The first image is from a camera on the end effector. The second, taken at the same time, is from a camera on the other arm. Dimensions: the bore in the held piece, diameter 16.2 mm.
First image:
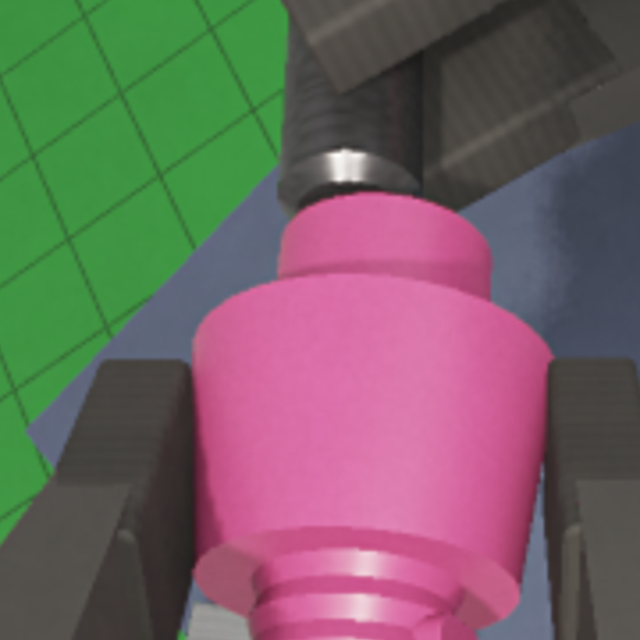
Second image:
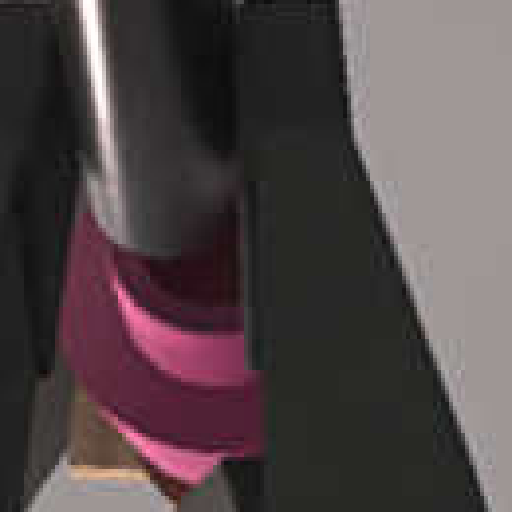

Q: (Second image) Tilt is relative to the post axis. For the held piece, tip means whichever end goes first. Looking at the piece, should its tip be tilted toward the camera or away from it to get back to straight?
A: away
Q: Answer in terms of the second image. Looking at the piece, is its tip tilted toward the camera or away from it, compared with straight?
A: toward
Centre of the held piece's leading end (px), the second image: [216, 231]
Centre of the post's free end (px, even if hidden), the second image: [169, 199]
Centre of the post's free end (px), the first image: [350, 214]
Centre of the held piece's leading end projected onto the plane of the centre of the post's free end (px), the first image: [387, 235]
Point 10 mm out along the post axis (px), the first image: [348, 293]
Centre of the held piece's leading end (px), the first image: [387, 254]
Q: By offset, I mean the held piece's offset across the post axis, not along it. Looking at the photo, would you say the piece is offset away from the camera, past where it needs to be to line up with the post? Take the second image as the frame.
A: No
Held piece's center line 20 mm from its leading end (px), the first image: [373, 421]
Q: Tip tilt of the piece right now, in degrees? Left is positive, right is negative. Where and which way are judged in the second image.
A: +2°
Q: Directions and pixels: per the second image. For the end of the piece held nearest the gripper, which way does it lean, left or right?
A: right
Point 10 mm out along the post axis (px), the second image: [175, 248]
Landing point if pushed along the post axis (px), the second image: [215, 219]
